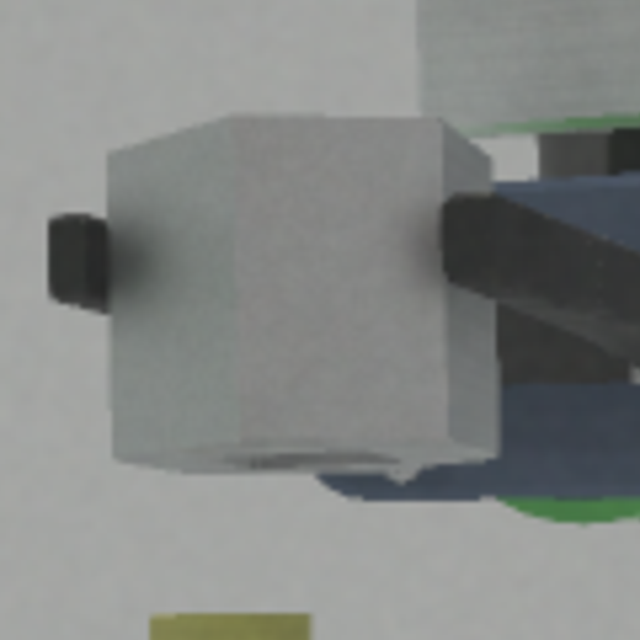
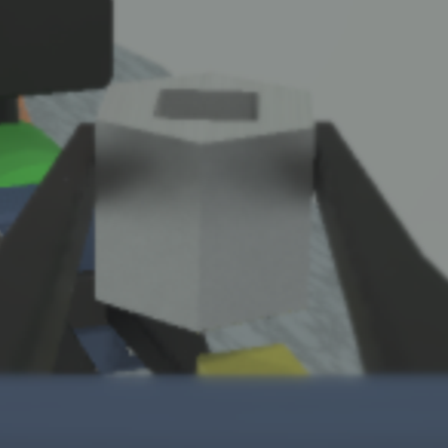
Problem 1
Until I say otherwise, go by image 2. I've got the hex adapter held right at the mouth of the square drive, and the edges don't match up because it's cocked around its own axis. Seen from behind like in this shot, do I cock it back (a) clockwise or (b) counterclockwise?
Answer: b
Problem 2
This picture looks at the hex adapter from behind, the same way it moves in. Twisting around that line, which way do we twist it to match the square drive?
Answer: Counterclockwise.
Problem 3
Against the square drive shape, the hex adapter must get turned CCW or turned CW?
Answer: CCW
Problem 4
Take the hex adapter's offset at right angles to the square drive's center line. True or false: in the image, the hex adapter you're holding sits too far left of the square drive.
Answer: True
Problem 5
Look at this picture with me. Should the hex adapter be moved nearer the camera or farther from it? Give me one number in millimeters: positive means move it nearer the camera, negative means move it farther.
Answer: +1.5 mm
